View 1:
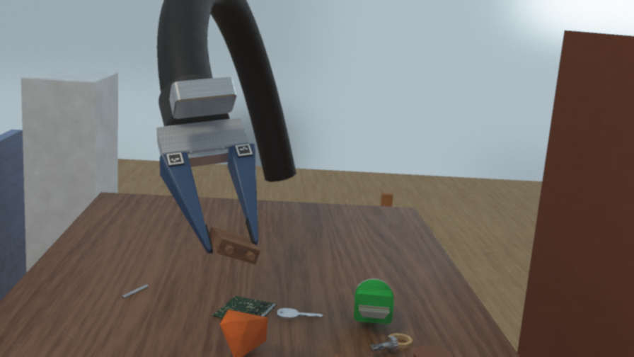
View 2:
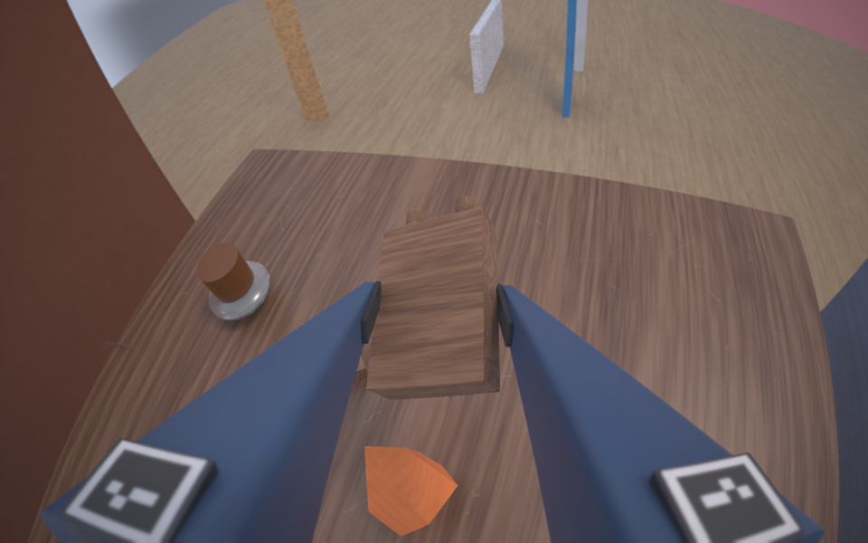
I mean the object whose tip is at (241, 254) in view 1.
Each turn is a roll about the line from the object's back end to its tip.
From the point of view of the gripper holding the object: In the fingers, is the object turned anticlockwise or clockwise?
Anticlockwise

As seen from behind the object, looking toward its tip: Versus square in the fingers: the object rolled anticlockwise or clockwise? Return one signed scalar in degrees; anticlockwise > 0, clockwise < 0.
26

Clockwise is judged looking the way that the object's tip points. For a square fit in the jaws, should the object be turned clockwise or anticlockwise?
Clockwise
